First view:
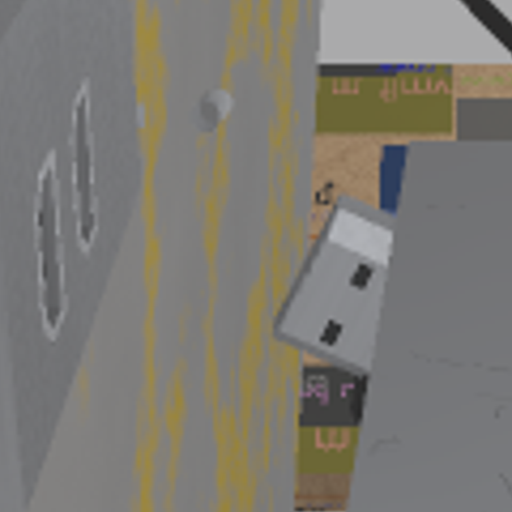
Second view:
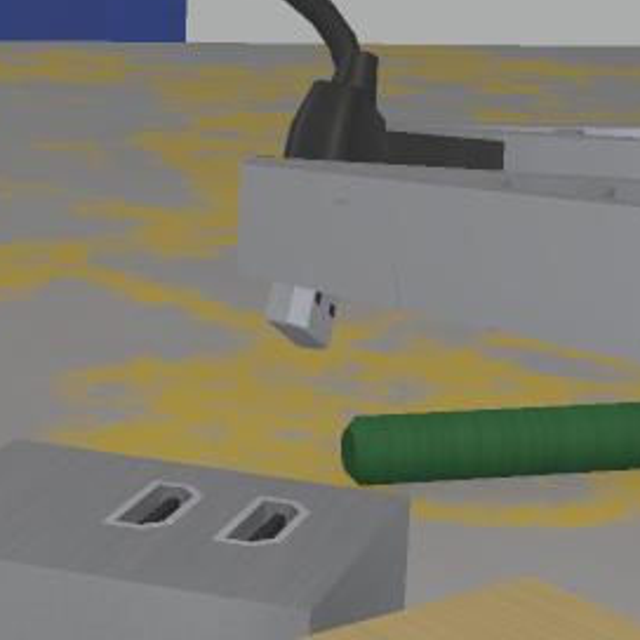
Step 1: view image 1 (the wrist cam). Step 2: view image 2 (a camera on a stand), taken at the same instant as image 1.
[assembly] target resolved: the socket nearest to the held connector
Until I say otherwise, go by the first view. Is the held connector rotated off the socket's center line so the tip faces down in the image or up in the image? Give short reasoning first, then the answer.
Tip at (304, 269)
10 mm back along its center line: (408, 317)
If it were straight, that would be at (419, 270)
The difference has a component of 47.2 px down in the image
At about 12.17 px/mm, that's 47.2 / 12.17 = 3.9 mm
Its back end leans asin(3.9 / 10) = 23° that way, so its tip points up in the image
Answer: Up
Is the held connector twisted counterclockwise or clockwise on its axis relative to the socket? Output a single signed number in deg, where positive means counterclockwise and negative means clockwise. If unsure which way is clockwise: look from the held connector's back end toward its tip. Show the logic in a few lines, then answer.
Across its tip, its midline runs from (271, 333) to (338, 204)
Matched to the socket, that would run from (271, 332) to (337, 205)
So it's rolled about 1° clockwise
Answer: -1
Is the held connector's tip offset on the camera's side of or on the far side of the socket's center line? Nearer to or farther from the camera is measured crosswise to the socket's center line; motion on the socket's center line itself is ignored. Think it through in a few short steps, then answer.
The first view: tip at (304, 269), socket at (49, 252)
The second view: tip at (299, 336), socket at (266, 522)
Let g be the gap along the axis, d the offset away from the first view's camera, and s the offset downward in the first view
s ≈ 1.4 mm
In the first view it looks 21.7 mm out along the axis: 0.97 g + 0.23 d = 21.7
In the second view it looks 2.8 mm across the axis (right is positive): -0.64 d + 0.77 s = 2.8
Solving: g = 23.0 mm, d = -2.7 mm
Answer: Camera's side
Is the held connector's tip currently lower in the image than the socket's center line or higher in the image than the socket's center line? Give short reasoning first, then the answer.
Tip at (304, 269), socket at (49, 252)
Gap along the axis ≈ 22.9 mm
Pushed straight in, it lands at (40, 268)
Its miss has a component of 16.9 px down in the image
Scale that way ≈ 11.96 px/mm
Offset = 16.9 / 11.96 = 1.4 mm
Answer: Lower
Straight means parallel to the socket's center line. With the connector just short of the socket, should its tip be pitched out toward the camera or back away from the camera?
Back away from the camera
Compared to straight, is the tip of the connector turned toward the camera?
Yes
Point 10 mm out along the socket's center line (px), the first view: (161, 252)
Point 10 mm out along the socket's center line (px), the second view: (269, 440)
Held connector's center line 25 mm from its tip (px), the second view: (343, 133)
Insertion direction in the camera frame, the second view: [-0.05, 0.99, 0.14]
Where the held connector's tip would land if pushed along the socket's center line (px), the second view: (290, 526)
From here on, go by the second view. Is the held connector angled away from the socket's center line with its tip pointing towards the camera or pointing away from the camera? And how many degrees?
Towards, 24°
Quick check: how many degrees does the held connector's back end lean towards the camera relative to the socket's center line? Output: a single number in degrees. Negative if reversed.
-24
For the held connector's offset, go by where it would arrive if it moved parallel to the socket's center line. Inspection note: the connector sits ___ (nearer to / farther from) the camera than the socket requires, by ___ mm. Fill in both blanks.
Nearer to, 1.2 mm
